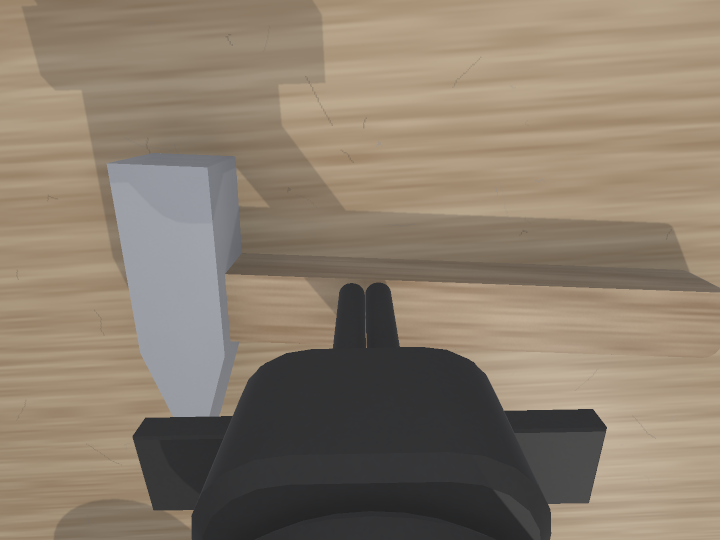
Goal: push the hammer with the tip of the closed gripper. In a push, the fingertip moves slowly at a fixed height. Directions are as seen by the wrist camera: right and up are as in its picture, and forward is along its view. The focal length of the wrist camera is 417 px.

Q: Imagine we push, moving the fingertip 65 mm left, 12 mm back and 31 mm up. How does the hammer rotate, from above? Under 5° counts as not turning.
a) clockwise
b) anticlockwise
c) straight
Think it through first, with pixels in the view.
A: The push goes from (365, 306) to (165, 213).
In the view, it goes mostly left.
The center of mass is at (219, 290). Projected to the push's height, it's at (211, 301).
The push's line passes above the center of mass.
Pushing left, above the center of mass, turns it counterclockwise.
Answer: b

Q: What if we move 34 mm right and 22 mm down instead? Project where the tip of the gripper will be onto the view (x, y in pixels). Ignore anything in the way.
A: (462, 369)

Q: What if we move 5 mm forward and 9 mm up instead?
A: (365, 279)

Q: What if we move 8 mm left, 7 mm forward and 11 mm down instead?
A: (344, 334)
